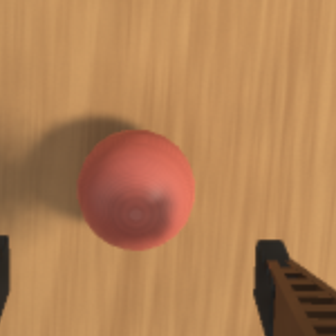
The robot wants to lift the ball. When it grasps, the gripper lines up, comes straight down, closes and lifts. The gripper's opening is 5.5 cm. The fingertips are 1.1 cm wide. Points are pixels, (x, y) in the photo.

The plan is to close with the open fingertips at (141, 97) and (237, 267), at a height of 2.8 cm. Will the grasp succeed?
No
